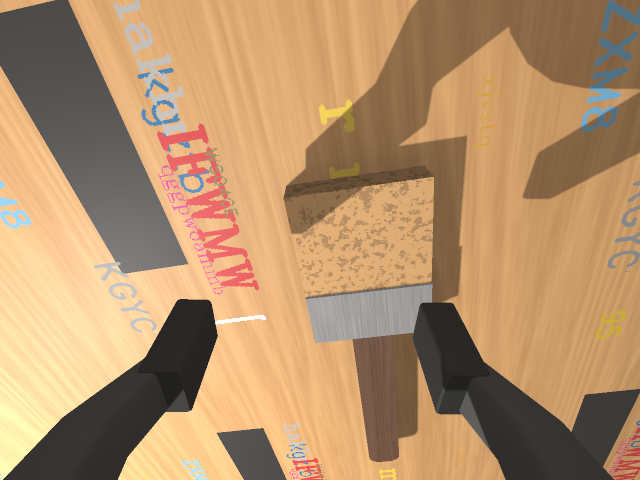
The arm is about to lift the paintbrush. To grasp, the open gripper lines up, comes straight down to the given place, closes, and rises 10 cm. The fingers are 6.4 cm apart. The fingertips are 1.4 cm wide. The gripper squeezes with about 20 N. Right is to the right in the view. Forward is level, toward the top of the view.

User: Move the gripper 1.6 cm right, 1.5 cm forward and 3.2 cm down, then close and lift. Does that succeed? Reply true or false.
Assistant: true

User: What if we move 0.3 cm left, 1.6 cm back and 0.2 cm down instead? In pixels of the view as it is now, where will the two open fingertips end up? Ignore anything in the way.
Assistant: (215, 348) and (398, 350)

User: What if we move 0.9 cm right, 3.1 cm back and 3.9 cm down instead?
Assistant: (267, 307) and (403, 309)

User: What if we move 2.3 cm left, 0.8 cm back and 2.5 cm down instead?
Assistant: (178, 287) and (339, 289)

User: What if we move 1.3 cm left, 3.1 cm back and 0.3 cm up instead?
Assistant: (191, 388) and (369, 389)

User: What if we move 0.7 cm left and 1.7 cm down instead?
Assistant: (209, 285) and (385, 288)

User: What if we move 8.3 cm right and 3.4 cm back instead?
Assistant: (454, 386) and (625, 388)

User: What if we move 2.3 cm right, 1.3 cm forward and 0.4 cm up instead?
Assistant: (284, 294) and (505, 297)

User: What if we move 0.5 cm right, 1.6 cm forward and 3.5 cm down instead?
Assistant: (245, 222) and (411, 225)
